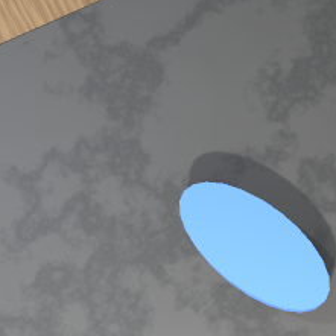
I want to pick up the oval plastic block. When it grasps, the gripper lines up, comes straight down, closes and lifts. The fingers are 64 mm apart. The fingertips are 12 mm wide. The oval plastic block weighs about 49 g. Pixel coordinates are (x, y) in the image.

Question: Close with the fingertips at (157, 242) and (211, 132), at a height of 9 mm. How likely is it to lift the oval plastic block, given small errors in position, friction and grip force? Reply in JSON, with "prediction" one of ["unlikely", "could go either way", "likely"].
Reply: {"prediction": "unlikely"}
